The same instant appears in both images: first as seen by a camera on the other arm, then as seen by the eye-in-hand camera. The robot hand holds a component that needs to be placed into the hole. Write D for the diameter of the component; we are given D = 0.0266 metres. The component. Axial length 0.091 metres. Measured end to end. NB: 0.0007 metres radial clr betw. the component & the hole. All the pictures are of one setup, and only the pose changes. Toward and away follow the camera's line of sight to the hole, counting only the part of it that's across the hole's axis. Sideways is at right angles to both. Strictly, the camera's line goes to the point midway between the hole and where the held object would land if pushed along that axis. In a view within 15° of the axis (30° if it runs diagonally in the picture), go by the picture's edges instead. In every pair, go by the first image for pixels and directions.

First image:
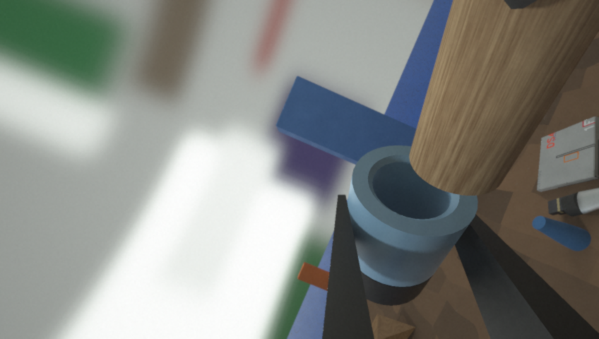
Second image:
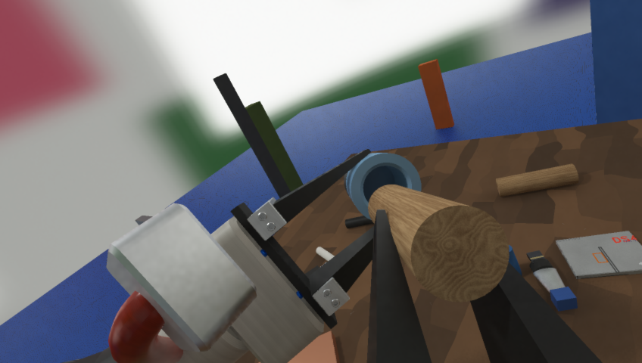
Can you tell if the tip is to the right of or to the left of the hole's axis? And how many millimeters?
9 mm right

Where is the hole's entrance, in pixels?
x=412, y=184

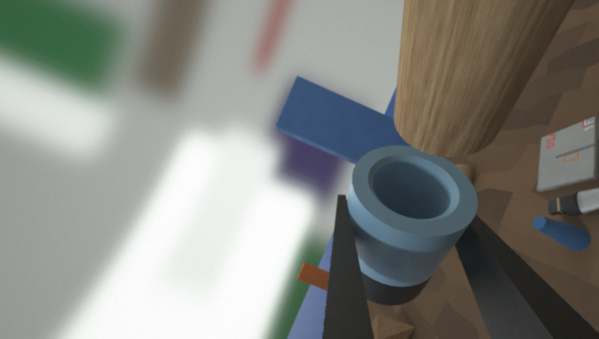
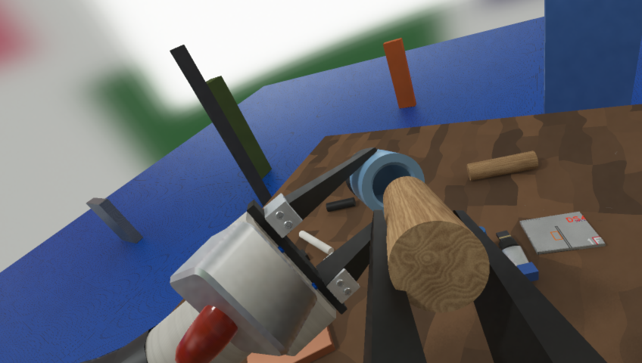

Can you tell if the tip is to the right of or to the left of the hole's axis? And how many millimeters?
1 mm right

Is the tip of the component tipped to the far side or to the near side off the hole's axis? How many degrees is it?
17° to the far side

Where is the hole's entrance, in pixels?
x=412, y=184
